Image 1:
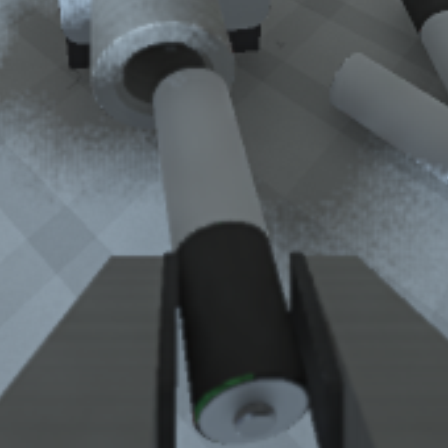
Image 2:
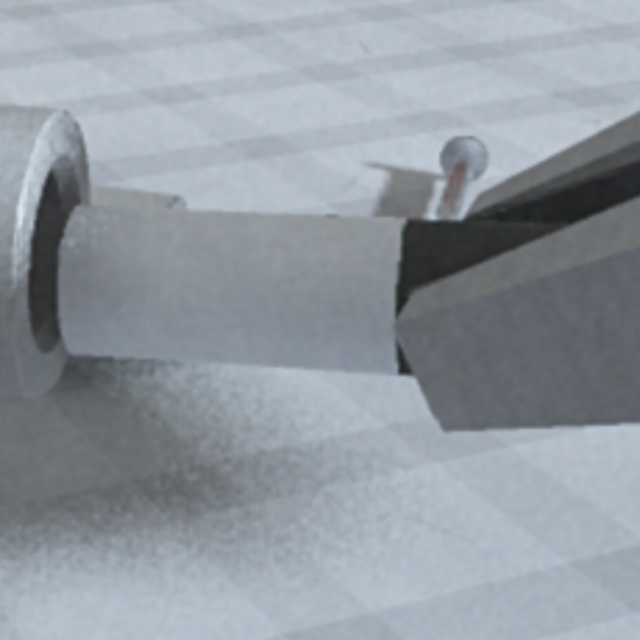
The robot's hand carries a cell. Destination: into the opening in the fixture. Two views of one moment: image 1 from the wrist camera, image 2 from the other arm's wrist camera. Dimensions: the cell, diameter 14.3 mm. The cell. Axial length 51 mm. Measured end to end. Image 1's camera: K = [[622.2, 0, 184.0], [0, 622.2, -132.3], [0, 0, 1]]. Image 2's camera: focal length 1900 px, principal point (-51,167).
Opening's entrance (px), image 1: (164,79)
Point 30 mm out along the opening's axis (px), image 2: (384,287)
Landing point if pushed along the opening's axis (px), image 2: (68,278)
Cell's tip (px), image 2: (73,279)
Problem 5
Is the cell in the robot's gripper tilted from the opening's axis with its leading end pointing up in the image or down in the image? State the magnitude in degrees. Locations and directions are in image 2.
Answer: Down, 3 degrees
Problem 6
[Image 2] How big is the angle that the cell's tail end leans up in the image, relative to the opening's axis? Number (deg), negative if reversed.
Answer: 3
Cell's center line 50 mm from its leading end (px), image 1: (253,413)
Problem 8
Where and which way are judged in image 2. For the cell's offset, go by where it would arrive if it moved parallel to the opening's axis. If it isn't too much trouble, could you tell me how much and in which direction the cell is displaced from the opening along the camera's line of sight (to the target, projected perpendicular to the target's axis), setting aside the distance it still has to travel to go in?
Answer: 6.1 mm away from the camera
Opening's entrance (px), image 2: (55,254)
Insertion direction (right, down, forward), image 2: [-0.95, -0.08, 0.30]
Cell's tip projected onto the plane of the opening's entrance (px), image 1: (190,94)
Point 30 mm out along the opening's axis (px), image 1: (187,238)
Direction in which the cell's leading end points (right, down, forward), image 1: [-0.14, -0.41, 0.90]
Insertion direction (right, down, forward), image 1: [-0.14, -0.45, 0.88]
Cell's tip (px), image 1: (190,96)
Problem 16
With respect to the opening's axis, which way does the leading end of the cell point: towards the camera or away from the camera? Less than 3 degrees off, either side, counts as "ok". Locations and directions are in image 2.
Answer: ok
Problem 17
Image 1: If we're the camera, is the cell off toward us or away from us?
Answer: away from us
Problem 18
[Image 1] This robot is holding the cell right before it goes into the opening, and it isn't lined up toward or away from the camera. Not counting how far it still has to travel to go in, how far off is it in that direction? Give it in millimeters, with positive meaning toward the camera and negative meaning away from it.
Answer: -4.9 mm
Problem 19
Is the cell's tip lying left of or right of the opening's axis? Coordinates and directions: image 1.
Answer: Right
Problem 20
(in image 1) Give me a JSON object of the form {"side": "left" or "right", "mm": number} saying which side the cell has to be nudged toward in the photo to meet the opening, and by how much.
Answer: {"side": "left", "mm": 4.2}
